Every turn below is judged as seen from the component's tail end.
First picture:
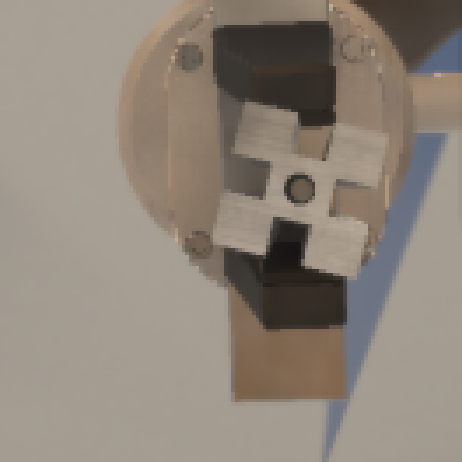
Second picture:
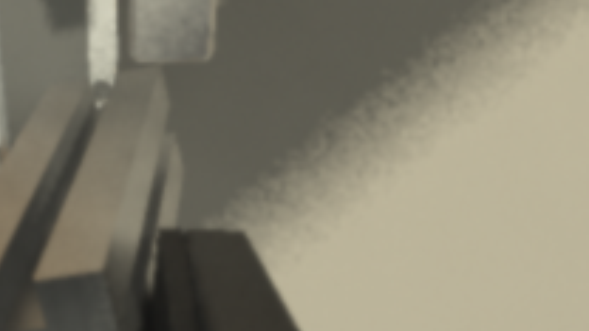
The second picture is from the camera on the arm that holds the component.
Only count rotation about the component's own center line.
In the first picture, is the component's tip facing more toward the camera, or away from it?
toward
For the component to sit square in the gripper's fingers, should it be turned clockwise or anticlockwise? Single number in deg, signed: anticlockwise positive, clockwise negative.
-16
